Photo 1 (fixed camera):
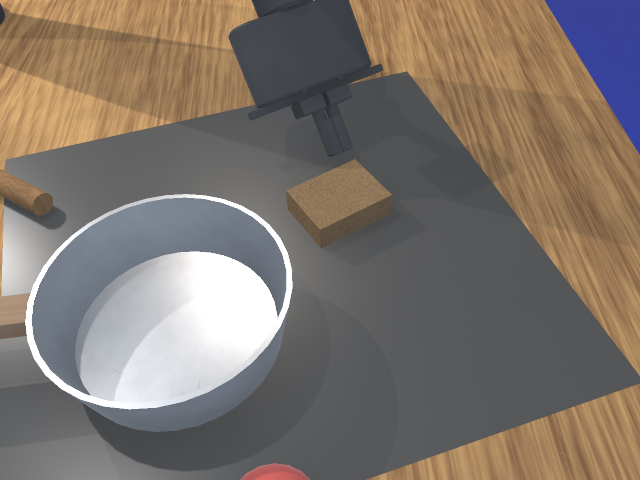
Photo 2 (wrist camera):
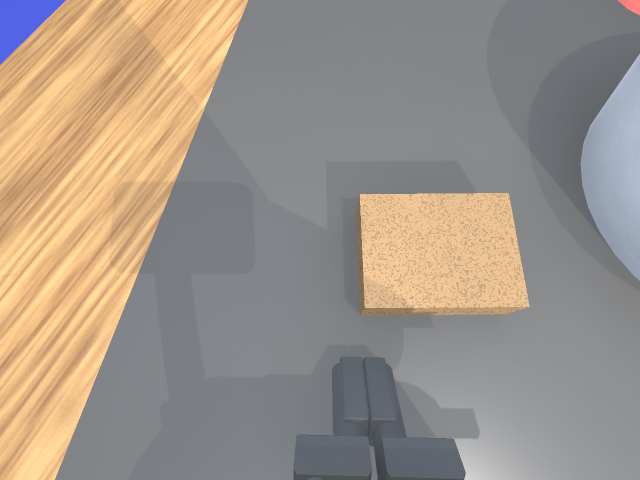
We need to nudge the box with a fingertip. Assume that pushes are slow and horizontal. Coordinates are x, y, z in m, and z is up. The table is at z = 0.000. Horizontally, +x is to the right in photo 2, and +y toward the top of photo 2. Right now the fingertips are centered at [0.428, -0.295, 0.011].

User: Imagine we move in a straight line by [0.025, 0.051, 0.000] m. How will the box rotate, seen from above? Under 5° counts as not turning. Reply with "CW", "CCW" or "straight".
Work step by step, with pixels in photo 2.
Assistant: The push goes from [361, 369] to [415, 246].
In photo 2, it goes mostly up.
The center of mass is at [433, 254].
The push's line passes left of the center of mass.
Pushing up, left of the center of mass, turns it clockwise.
Answer: CW

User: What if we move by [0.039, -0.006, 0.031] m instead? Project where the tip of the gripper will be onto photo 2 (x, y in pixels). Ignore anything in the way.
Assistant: [497, 390]
